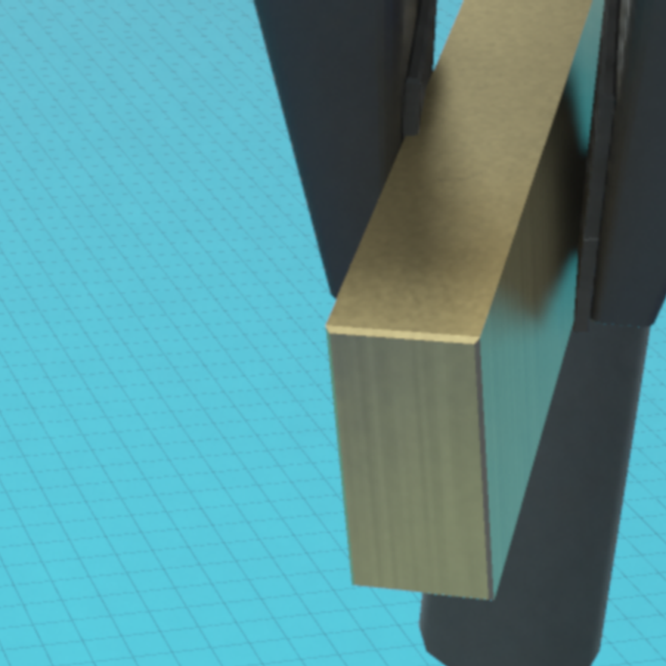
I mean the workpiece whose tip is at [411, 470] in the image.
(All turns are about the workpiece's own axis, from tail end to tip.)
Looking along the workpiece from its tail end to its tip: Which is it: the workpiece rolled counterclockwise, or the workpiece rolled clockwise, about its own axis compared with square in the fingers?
Clockwise
